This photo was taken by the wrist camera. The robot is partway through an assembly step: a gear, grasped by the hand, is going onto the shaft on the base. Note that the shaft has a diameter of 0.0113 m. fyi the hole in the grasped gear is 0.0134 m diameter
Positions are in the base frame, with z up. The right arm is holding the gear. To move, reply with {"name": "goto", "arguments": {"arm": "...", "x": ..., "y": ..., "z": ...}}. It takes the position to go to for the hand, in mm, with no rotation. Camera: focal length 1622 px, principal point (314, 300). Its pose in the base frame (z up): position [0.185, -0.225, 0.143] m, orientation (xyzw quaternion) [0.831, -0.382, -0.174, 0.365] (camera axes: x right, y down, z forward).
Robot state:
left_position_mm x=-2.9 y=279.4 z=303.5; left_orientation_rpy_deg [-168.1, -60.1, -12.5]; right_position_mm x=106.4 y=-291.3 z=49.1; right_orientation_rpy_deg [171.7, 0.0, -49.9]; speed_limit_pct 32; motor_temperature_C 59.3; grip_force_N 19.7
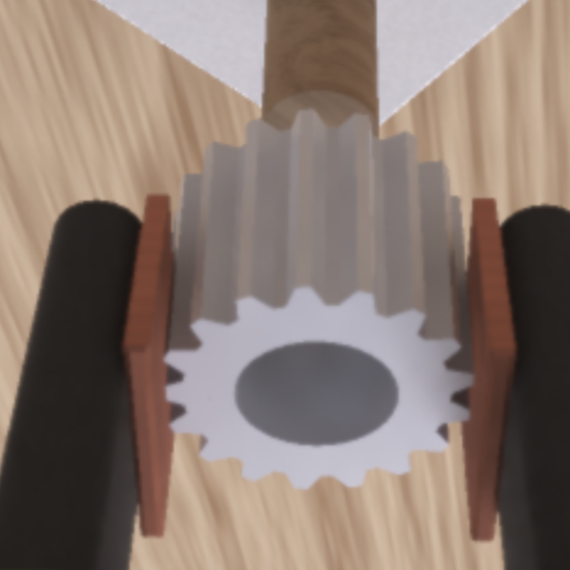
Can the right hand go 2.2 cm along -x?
{"name": "goto", "arguments": {"arm": "right", "x": 84.4, "y": -291.3, "z": 49.1}}
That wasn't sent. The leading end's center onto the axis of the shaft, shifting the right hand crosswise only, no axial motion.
{"name": "goto", "arguments": {"arm": "right", "x": 106.2, "y": -291.5, "z": 49.1}}
